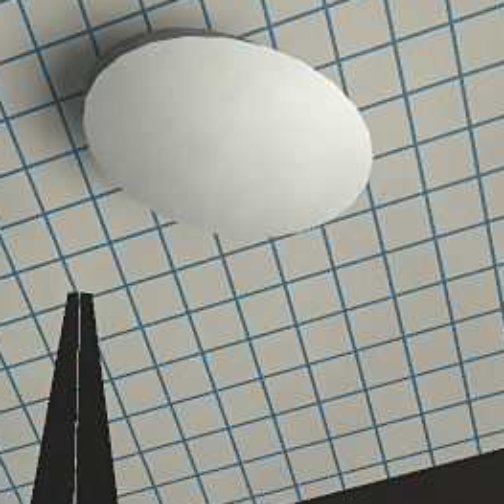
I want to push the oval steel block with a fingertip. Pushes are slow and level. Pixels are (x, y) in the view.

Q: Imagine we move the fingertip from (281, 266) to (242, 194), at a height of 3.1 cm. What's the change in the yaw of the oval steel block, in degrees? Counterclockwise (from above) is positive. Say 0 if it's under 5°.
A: 0
